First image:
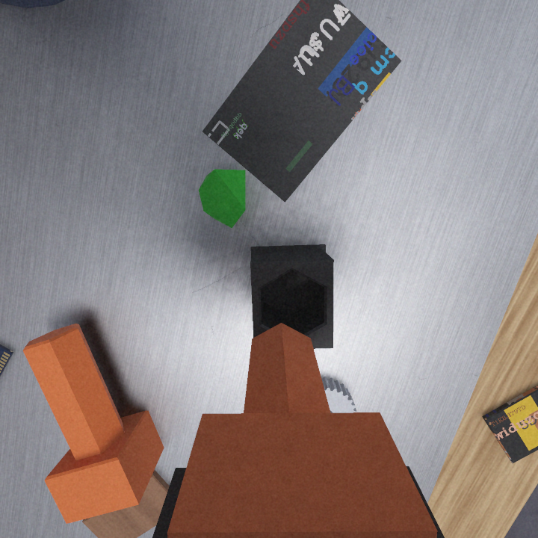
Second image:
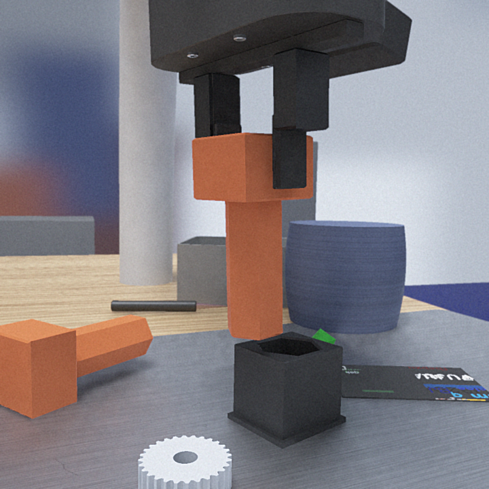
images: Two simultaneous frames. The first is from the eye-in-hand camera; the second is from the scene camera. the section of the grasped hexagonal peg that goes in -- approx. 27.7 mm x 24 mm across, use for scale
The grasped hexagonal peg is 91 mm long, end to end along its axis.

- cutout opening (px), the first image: [292, 306]
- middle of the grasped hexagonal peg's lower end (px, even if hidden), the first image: [281, 352]
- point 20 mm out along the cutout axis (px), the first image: [295, 322]
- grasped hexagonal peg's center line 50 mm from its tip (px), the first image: [287, 441]
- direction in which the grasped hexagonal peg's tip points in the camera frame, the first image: [0.00, -0.24, 0.97]
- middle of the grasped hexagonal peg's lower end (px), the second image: [254, 331]
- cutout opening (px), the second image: [288, 345]
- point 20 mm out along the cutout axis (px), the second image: [289, 305]
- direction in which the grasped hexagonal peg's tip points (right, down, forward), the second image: [0.02, 0.99, 0.14]
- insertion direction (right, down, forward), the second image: [-0.02, 1.00, 0.10]
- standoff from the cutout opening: 8.2 mm
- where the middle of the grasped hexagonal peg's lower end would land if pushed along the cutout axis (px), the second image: [254, 348]
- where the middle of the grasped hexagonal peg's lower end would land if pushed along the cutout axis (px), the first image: [280, 344]
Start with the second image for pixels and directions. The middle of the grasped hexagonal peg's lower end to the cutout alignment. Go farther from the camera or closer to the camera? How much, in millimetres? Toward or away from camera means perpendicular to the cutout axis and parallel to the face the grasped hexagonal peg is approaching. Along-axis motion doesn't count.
farther, 7.8 mm
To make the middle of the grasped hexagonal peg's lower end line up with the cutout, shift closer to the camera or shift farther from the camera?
farther
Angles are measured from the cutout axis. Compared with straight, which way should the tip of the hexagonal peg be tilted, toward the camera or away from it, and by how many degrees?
Toward the camera, 2.5°
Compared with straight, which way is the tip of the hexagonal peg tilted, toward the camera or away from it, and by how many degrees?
Away from the camera, 2.5°
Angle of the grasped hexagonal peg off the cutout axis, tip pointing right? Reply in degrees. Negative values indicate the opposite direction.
2.0
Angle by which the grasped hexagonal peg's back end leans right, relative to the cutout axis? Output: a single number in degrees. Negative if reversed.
-2.0
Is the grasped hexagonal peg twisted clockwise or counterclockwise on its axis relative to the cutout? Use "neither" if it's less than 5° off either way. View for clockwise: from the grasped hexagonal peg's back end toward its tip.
neither
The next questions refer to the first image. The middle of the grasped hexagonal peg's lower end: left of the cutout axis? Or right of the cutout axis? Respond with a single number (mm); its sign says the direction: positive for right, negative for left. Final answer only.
-7.1
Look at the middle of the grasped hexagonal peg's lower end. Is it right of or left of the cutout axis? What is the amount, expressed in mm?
left, 7.1 mm
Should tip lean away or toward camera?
away
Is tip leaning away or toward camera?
toward
